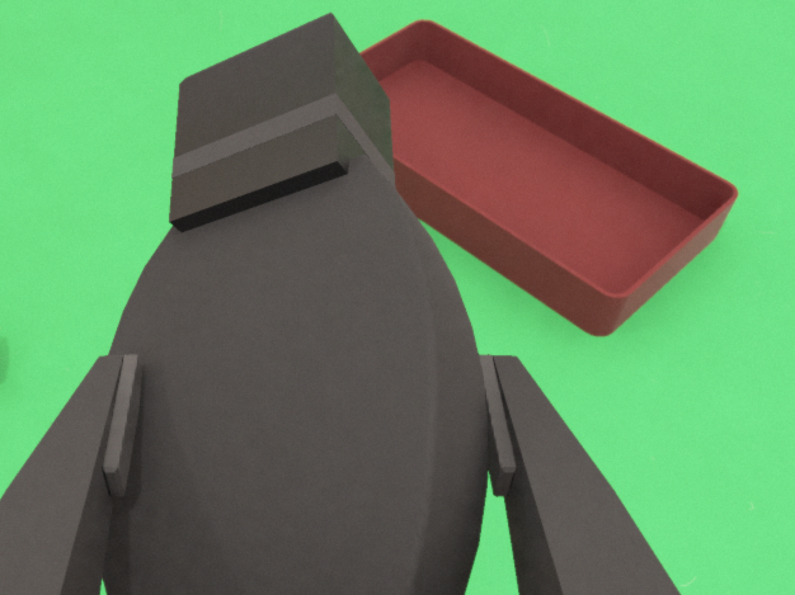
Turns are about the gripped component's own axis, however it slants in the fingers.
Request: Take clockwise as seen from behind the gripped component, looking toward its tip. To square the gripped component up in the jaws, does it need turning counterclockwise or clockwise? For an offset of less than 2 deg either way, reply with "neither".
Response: clockwise

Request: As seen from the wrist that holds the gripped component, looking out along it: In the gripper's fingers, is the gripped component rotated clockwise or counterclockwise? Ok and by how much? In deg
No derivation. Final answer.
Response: counterclockwise, 30 deg
